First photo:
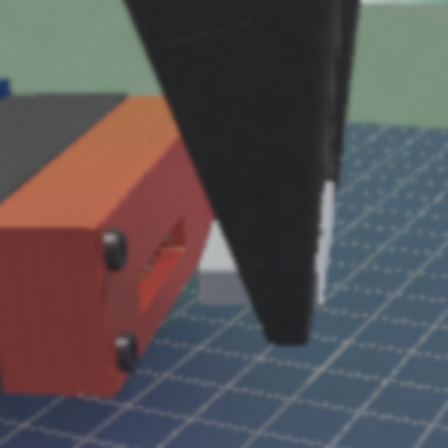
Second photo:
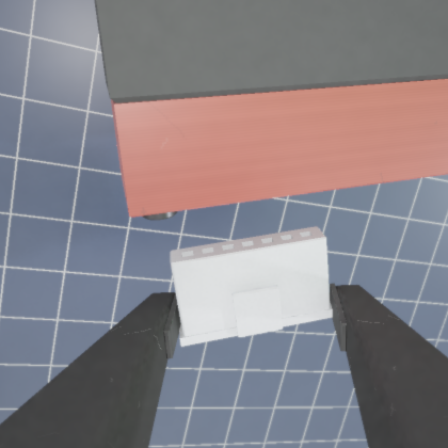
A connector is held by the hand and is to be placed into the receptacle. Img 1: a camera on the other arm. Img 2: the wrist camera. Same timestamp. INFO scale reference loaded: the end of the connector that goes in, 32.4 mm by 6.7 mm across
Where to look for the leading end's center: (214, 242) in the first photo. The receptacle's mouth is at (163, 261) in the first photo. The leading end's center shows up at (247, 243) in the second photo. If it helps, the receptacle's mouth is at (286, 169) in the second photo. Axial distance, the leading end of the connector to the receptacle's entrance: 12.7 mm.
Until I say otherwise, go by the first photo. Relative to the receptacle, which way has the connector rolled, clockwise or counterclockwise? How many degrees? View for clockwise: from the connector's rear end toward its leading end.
7° counterclockwise
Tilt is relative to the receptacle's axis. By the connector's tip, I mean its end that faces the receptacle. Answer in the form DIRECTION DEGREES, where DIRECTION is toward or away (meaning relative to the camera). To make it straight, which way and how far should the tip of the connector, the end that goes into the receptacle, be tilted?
away 3
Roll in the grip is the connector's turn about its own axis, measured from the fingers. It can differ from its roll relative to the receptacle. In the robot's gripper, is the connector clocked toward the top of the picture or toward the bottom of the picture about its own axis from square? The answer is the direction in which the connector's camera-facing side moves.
Up
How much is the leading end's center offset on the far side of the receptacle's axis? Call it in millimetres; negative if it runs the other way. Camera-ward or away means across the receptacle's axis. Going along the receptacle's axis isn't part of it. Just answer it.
-13.9
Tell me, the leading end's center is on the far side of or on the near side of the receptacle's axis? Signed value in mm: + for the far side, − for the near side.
-13.9
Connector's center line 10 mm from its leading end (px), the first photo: (272, 242)
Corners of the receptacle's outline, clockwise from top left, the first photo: (182, 214), (185, 249), (141, 314), (137, 275)
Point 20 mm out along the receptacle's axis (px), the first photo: (270, 263)
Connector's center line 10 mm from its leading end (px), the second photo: (252, 285)
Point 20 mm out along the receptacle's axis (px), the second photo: (288, 251)
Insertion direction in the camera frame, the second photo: [-0.04, -0.94, -0.34]
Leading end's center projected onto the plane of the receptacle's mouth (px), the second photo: (244, 185)
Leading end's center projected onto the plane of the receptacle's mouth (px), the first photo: (142, 240)
